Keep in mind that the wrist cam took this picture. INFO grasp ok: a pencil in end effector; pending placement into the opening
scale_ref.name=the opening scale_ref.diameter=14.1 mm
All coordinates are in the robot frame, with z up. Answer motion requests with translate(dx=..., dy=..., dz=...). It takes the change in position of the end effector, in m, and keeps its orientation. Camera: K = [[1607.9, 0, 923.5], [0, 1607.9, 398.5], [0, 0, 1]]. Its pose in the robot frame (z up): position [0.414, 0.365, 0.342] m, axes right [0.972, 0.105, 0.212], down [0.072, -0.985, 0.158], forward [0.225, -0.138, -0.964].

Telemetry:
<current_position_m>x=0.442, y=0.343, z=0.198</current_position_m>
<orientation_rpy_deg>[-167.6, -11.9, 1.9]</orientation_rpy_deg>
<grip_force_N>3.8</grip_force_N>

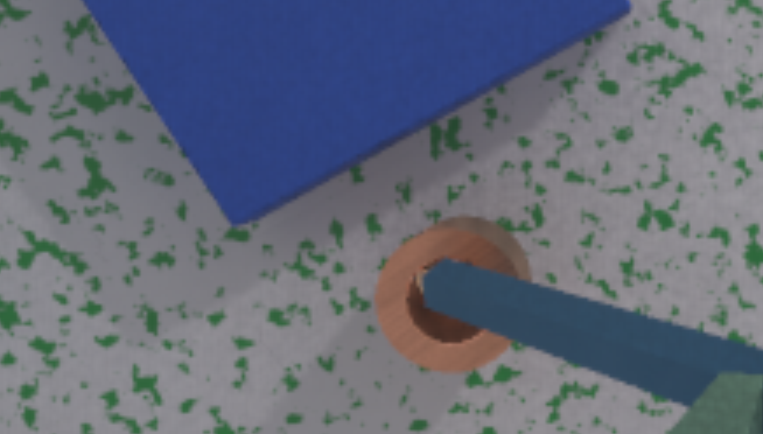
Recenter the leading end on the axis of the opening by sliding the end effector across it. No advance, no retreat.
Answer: translate(dx=0.004, dy=-0.005, dz=0.000)

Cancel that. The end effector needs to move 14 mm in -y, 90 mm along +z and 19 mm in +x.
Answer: translate(dx=0.019, dy=-0.014, dz=0.090)
